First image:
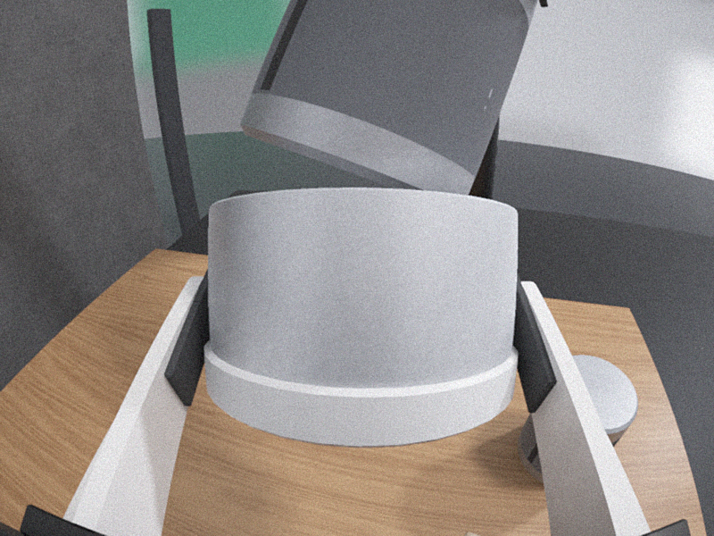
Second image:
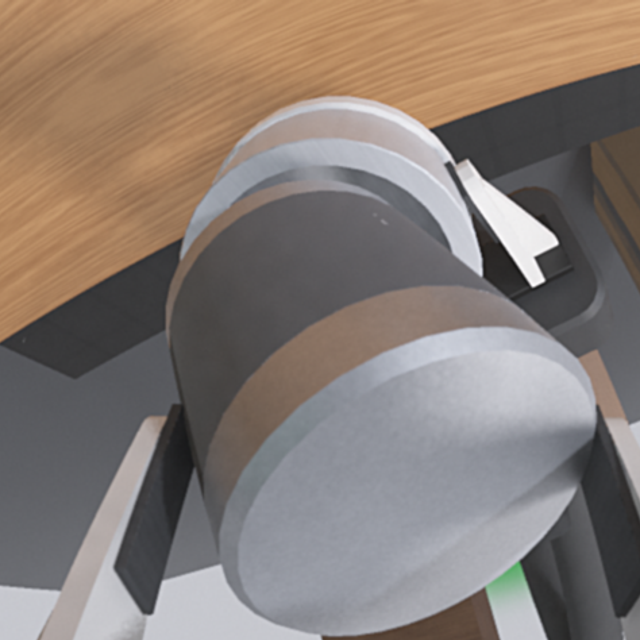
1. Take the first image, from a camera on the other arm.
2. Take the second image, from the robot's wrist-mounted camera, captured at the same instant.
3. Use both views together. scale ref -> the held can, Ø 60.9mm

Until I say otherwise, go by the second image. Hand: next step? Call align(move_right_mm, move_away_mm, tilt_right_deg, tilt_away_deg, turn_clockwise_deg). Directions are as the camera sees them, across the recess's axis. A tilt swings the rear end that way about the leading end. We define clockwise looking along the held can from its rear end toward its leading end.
align(5.3, 0.1, -22, 7, 0)
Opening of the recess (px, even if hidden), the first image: (363, 212)
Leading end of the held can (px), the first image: (349, 170)
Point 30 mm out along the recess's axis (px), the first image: (364, 99)
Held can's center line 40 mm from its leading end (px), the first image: (403, 34)
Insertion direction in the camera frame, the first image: [-0.01, 1.00, 0.04]
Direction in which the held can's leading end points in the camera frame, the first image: [-0.35, 0.90, 0.25]
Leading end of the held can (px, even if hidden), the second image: (300, 308)
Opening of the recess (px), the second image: (328, 288)
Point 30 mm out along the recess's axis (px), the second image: (316, 362)
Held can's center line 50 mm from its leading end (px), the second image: (391, 453)
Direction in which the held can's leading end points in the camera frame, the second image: [-0.38, -0.59, 0.72]
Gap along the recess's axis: 11.5 mm
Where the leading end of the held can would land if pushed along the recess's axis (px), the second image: (306, 283)
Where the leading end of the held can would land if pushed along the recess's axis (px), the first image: (349, 214)
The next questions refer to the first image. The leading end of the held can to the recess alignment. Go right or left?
Right
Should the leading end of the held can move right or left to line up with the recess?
Right
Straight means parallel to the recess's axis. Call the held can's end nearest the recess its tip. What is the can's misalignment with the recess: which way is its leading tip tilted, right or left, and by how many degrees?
Left, 20 degrees
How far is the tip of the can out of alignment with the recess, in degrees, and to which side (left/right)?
20 degrees, left
